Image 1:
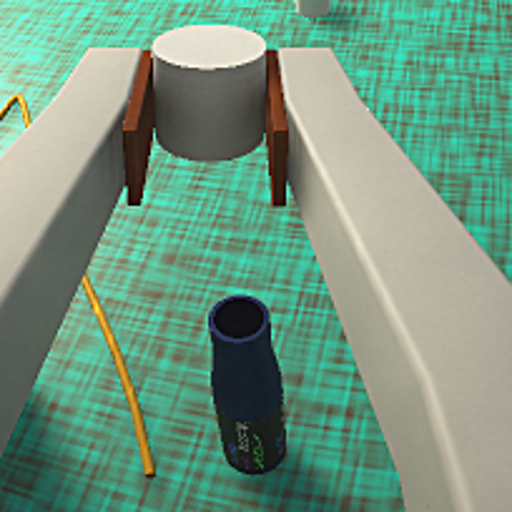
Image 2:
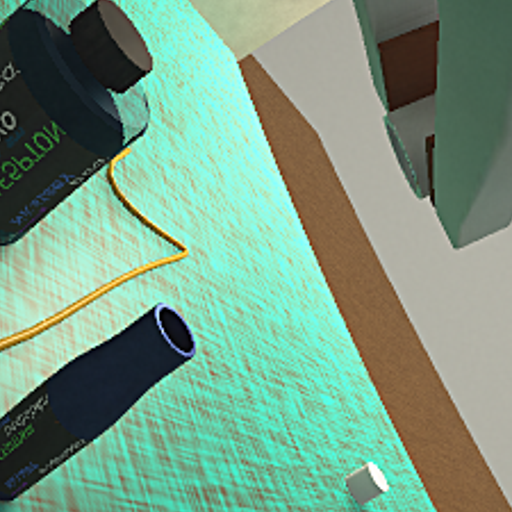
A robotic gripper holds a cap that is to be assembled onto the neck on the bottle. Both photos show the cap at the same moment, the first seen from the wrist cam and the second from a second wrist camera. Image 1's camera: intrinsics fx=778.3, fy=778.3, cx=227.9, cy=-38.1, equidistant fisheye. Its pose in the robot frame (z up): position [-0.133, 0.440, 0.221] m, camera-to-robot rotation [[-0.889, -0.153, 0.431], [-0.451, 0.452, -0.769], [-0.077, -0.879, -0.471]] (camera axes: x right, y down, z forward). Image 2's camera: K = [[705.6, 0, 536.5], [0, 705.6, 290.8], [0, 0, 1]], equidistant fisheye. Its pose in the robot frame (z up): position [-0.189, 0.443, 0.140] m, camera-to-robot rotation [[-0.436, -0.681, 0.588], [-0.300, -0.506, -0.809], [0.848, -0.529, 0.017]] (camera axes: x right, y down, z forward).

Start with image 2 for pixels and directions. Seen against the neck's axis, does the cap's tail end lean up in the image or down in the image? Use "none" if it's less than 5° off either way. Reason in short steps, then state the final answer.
Leading end at [401, 157]
10 mm back along its center line: [447, 137]
If it were straight, that would be at [444, 130]
The difference has a component of 7.4 px down in the image
At about 4.97 px/mm, that's 7.4 / 4.97 = 1.5 mm
Its tail end leans asin(1.5 / 10) = 9° that way, so its leading end points up in the image
So: Down
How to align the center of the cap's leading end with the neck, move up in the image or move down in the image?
Down
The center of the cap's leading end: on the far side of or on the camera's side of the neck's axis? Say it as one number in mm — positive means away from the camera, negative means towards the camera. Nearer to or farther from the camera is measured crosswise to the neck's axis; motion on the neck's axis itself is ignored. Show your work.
Image 2: leading end at [401, 157], neck at [176, 329]
Image 1: leading end at [210, 135], neck at [238, 318]
Let g be the gap along the axis, d the offset away from image 2's camera, and s the offset downward in image 2
s ≈ -3.3 mm
In image 2 it looks 54.6 mm out along the axis: 0.9 g + 0.43 d = 54.6
In image 1 it looks 31.5 mm out along the axis: 0.58 g + 0.77 d + 0.26 s = 31.5
Solving: g = 63.4 mm, d = -5.7 mm
So: -5.7
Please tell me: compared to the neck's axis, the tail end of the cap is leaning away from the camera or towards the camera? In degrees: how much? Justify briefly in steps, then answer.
If it were straight, the cap would be seen about 87° from end-on
It's seen about 96° from end-on
Its tail end leans 96 - 87 = 9° away from the camera, so its leading end points towards the camera
So: 9° away
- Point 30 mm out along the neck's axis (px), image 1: [228, 234]
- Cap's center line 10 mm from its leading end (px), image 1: [209, 82]
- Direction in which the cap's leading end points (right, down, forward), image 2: [-0.88, 0.42, -0.20]
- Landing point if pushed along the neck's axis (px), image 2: [158, 324]
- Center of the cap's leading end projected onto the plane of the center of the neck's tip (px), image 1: [236, 342]
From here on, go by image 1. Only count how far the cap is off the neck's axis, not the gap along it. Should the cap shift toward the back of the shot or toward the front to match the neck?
Toward the back
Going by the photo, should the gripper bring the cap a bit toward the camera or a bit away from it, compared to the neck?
A bit away from the camera, 6.7 mm.
